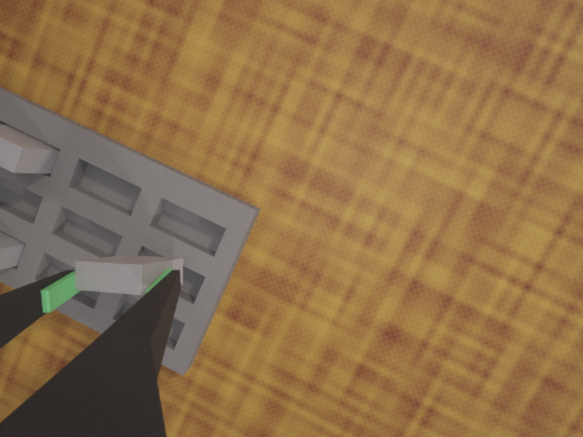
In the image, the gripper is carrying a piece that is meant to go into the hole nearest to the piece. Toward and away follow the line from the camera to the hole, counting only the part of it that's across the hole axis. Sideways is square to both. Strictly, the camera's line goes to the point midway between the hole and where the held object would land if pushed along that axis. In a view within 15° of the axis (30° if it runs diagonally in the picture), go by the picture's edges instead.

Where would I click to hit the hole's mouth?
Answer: [167, 274]

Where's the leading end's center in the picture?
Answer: [153, 269]

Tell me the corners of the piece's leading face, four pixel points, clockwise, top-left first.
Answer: [124, 254], [183, 258], [182, 284], [124, 279]

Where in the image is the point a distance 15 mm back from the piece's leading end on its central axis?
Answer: [123, 274]

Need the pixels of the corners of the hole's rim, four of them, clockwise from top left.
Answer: [141, 245], [205, 276], [193, 304], [130, 273]

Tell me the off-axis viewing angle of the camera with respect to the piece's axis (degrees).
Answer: 34

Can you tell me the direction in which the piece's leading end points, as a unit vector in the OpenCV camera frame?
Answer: [0.29, -0.01, 0.96]

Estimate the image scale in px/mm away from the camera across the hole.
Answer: 2.9

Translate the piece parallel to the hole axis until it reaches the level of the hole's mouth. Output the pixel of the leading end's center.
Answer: [156, 268]

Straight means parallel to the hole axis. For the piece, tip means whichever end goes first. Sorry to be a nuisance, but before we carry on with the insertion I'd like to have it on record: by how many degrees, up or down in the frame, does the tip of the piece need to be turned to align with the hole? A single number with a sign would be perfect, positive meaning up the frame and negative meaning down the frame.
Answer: +8°

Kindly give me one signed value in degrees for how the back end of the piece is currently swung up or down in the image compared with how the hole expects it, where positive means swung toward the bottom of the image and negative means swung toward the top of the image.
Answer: -8°

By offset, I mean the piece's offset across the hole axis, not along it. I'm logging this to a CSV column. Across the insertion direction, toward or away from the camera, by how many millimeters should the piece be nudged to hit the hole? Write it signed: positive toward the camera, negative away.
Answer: 2.6

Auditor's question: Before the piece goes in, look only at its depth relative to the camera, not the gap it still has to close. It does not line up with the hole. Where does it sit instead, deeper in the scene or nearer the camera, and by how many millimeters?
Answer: Deeper in the scene, 2.6 mm

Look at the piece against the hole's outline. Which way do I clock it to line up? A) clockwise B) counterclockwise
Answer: A

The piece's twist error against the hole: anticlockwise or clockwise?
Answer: The twist error is anticlockwise.

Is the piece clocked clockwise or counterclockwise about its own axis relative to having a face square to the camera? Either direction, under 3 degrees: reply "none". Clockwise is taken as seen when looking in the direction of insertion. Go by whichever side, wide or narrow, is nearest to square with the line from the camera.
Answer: clockwise

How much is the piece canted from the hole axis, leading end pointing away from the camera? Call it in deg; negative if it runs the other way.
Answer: -6

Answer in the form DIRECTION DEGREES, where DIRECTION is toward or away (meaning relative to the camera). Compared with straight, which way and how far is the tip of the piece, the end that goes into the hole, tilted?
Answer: toward 6

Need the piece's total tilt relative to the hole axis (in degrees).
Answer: 10
